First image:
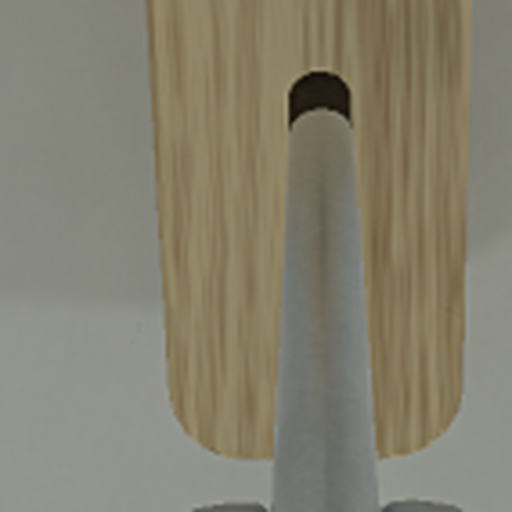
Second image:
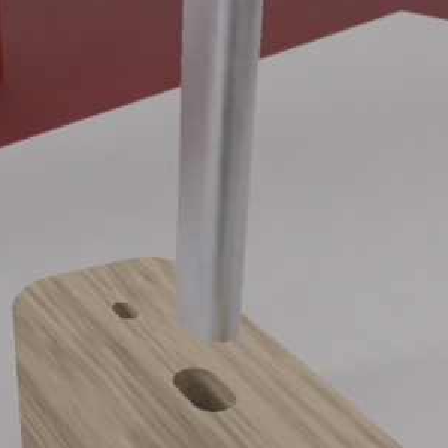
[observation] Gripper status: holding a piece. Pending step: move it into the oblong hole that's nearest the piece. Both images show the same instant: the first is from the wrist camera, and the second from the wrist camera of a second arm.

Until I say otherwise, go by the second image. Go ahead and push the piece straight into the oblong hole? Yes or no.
Yes. It's lined up and straight, so push it straight in.
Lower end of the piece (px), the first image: [321, 163]
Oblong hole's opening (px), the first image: [320, 122]
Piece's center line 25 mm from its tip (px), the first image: [322, 244]
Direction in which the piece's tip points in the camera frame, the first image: [0.01, -0.37, 0.93]
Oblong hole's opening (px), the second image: [204, 389]
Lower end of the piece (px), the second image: [206, 322]
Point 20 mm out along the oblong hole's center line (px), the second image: [208, 298]
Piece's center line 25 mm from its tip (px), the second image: [212, 197]
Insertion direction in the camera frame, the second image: [-0.04, 0.86, 0.51]
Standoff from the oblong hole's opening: 15.0 mm
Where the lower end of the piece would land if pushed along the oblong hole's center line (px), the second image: [203, 389]
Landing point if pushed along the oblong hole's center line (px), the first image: [321, 123]
